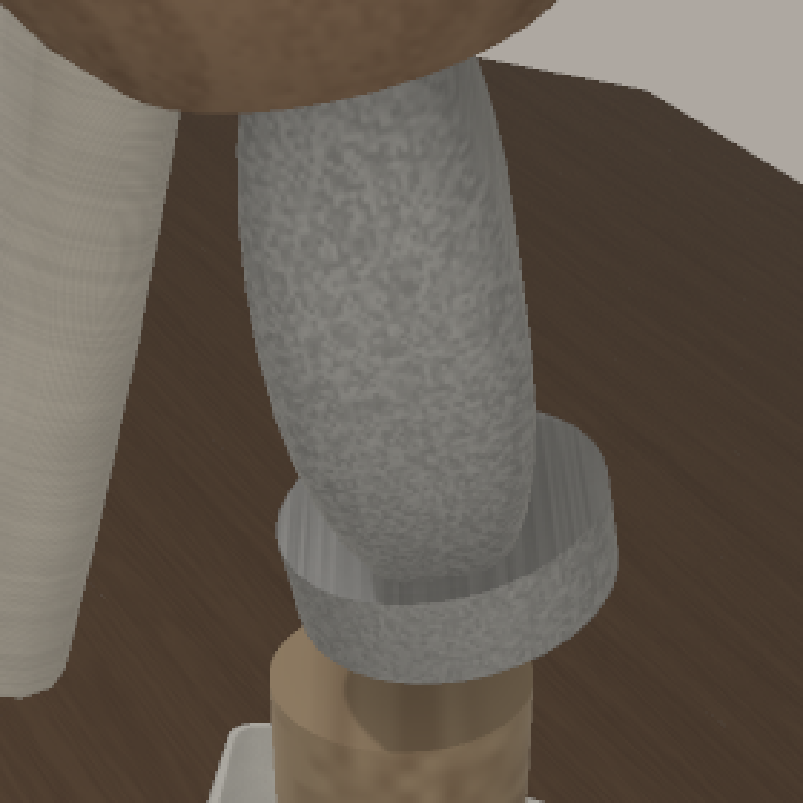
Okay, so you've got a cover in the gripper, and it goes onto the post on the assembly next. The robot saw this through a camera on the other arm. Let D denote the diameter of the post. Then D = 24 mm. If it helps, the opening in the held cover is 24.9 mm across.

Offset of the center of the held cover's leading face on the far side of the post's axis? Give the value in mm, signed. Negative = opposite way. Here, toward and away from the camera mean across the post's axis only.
+1.9
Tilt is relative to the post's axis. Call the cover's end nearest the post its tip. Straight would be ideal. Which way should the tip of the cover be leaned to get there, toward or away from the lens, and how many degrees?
Toward the lens, 5°
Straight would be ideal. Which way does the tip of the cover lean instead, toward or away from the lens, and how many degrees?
Away from the lens, 5°
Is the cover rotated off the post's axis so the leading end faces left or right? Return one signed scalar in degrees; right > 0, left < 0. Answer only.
+11
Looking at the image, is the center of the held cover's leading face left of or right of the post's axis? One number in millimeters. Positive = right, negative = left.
+4.9
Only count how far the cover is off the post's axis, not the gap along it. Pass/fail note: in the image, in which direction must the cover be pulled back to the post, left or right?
Left
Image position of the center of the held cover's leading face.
(457, 579)
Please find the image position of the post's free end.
(401, 672)
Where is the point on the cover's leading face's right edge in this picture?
(618, 556)
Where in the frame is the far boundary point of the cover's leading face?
(453, 488)
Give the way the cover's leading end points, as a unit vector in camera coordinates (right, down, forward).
[0.19, 0.69, 0.69]
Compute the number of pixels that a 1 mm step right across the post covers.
11.0
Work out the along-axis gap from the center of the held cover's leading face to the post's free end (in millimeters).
8.7 mm
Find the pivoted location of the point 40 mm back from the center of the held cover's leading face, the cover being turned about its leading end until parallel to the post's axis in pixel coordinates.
(468, 106)
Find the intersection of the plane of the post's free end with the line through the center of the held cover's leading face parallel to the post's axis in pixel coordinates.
(455, 661)
